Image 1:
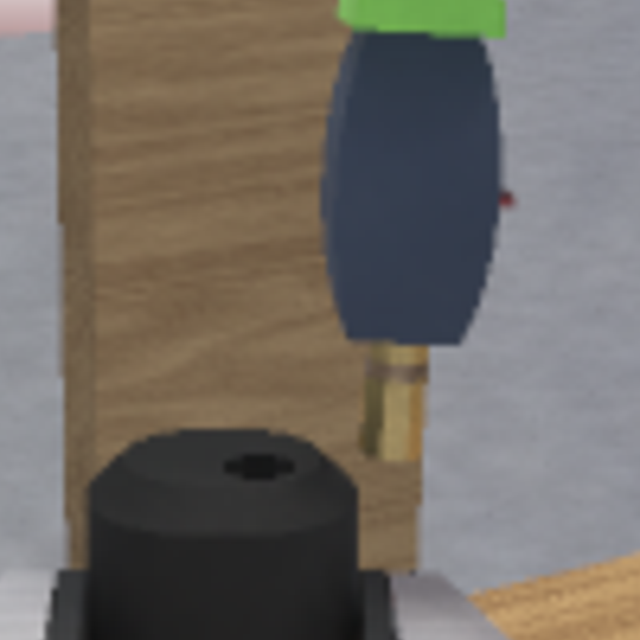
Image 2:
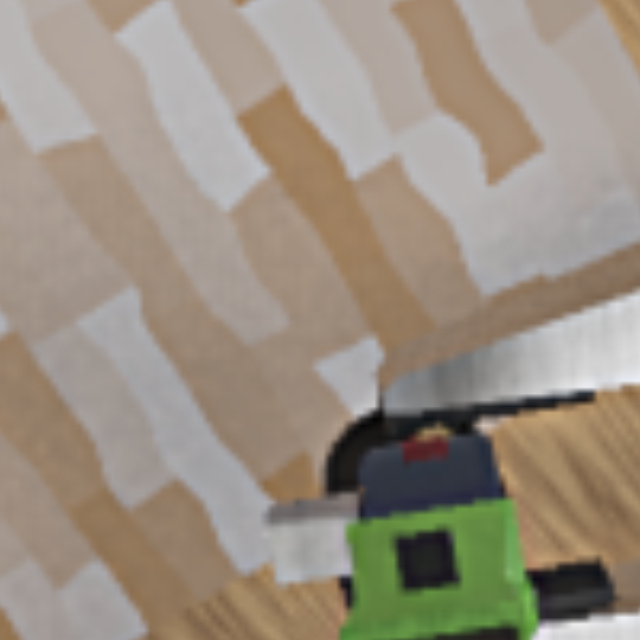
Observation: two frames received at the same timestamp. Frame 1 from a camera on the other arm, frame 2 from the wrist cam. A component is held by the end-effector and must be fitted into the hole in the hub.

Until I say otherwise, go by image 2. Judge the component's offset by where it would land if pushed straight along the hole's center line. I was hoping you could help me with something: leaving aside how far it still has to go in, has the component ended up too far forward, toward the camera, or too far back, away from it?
forward
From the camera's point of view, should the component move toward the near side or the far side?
Toward the far side.
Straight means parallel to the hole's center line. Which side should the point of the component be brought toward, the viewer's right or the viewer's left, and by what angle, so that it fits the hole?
The viewer's left, 5.1°
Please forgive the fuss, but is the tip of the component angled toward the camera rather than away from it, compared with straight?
No
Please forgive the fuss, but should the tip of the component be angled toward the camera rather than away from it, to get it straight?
Yes
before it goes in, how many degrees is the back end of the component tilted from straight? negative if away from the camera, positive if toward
+4.2°
